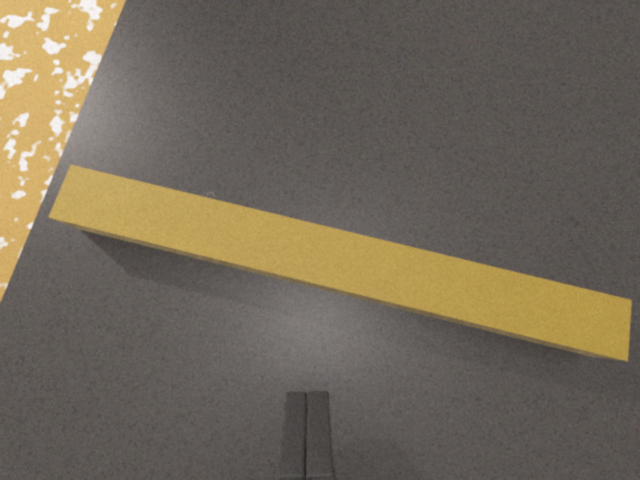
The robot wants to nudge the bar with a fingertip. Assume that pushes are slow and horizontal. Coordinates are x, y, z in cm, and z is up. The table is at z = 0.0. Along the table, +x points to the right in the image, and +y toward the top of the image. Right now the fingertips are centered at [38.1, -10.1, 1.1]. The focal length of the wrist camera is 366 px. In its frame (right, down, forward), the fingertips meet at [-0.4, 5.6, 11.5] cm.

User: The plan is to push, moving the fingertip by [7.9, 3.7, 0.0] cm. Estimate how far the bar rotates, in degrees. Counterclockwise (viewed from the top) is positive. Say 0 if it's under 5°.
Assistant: 11

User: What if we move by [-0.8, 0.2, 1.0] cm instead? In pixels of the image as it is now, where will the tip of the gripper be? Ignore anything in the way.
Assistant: [280, 420]

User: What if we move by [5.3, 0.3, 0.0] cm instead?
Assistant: [474, 408]

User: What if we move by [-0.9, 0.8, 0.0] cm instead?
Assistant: [278, 391]
